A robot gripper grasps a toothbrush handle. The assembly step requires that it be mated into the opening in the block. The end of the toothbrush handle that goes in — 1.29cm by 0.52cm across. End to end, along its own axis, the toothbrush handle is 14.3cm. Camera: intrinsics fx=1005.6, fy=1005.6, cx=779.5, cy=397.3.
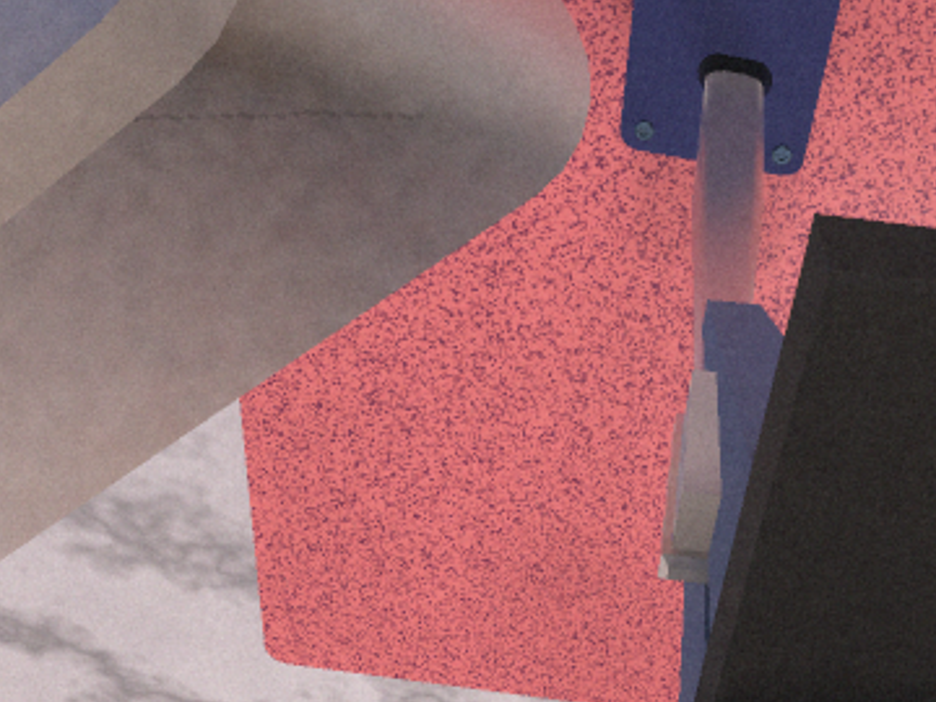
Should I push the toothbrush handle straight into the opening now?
Yes. It's lined up and straight, so guide it straight in.
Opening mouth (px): [735, 77]
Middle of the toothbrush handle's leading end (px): [734, 79]
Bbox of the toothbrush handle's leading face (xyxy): [717, 70, 751, 88]
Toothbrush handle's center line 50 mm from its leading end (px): [728, 185]
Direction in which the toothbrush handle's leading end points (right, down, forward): [-0.01, -0.63, 0.78]
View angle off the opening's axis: 21°
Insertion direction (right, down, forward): [-0.02, -0.63, 0.78]
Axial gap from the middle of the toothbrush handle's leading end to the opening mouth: 1.4 mm
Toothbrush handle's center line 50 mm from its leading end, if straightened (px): [729, 184]
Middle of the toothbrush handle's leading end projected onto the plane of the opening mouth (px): [734, 77]
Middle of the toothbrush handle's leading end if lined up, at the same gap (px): [734, 79]
